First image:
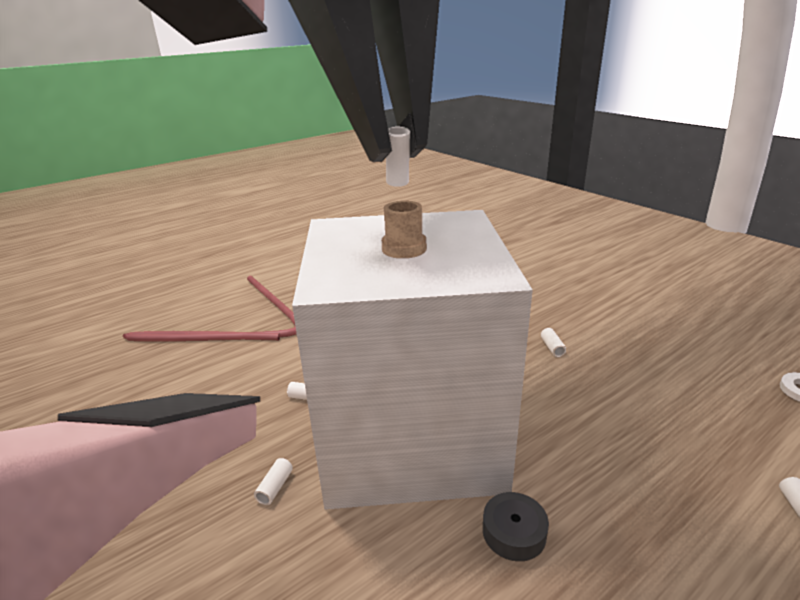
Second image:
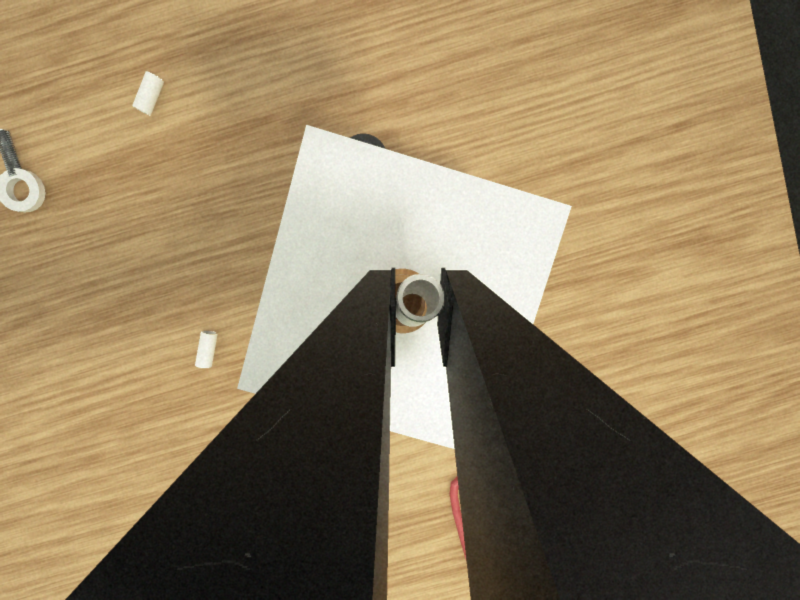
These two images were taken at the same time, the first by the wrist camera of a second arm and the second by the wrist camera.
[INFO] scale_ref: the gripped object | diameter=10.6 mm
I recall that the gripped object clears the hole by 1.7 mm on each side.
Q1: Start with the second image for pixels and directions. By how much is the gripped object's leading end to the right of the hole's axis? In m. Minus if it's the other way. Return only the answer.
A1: +0.0023
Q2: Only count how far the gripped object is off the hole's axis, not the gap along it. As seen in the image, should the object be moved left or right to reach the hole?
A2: Left
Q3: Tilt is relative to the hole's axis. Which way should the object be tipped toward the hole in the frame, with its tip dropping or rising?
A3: rising
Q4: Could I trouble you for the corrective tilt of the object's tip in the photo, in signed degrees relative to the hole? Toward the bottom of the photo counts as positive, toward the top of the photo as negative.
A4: -11°
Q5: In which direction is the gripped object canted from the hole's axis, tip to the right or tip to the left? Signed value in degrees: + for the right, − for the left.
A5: -1
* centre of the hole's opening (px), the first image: (402, 206)
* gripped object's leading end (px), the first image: (397, 181)
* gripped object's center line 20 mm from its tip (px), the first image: (397, 139)
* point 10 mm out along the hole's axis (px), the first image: (402, 186)
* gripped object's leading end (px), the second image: (412, 307)
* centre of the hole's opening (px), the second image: (403, 304)
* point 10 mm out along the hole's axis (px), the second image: (404, 307)
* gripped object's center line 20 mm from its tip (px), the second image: (419, 299)
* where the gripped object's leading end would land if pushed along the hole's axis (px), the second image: (410, 303)
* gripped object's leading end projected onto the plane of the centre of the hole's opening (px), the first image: (398, 207)
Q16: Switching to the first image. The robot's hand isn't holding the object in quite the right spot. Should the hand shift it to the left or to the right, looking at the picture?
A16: It should shift it to the right.
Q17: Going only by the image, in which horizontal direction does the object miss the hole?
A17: Leftward
